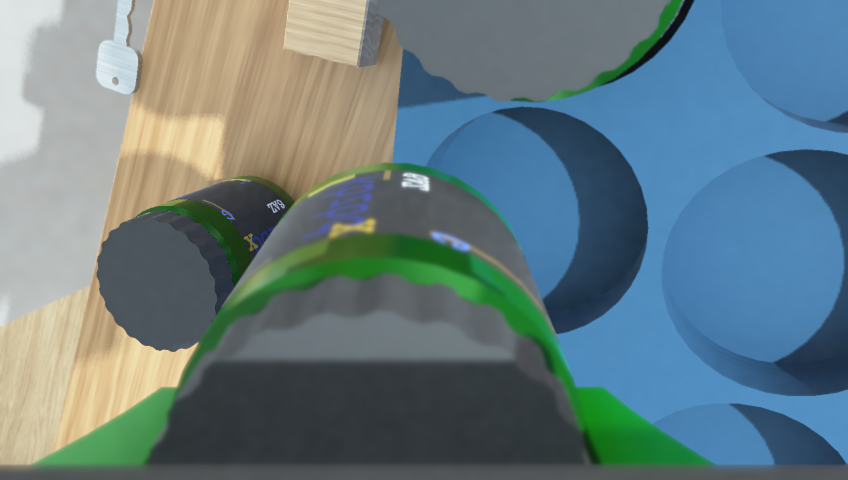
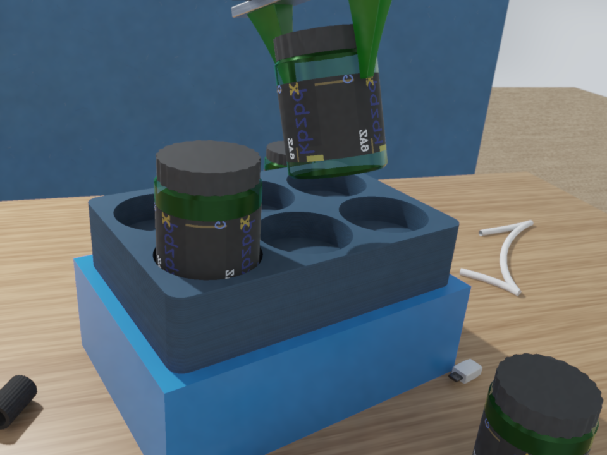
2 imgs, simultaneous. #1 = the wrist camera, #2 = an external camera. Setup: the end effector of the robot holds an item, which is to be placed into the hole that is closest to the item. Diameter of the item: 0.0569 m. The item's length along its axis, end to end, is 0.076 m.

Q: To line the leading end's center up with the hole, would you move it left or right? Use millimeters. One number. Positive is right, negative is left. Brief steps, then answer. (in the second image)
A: Leading end at [338, 171], hole at [304, 231]
Gap along the axis ≈ 44.4 mm
Pushed straight in, it lands at [331, 241]
Its miss has a component of 27.7 px right
Scale that way ≈ 1.64 px/mm
Offset = 27.7 / 1.64 = 16.9 mm
=> -16.9
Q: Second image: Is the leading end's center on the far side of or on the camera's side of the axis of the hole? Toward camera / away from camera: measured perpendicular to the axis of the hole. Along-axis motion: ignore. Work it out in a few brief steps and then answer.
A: The second image: leading end at [338, 171], hole at [304, 231]
The first image: leading end at [394, 291], hole at [525, 226]
Let g be the gap along the axis, d the offset away from the second image's camera, and s the offset to the right in the second image
s ≈ 16.9 mm
In the second image it looks 35.4 mm out along the axis: 0.91 g + 0.42 d - 0.01 s = 35.4
In the first image it looks -14.0 mm across the axis (right is positive): 0.98 d - 0.19 s = -14.0
Solving: g = 44.2 mm, d = -11.0 mm
=> Camera's side
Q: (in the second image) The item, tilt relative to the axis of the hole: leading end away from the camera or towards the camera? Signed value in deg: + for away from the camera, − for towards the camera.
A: -14
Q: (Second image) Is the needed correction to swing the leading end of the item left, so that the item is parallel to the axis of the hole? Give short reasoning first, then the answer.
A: Leading end at [338, 171]
50 mm back along its center line: [327, 82]
If it were straight, that would be at [346, 83]
The difference has a component of 18.9 px left
At about 1.83 px/mm, that's 18.9 / 1.83 = 10.3 mm
Its tail end leans asin(10.3 / 50) = 12° that way, so its leading end points right
=> Yes
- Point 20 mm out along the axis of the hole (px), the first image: [508, 247]
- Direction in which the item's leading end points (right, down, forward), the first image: [0.00, -0.29, 0.96]
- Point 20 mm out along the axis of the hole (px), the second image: [306, 201]
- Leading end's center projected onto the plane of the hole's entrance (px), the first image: [451, 236]
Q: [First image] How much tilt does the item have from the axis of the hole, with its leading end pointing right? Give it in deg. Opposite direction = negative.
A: -18
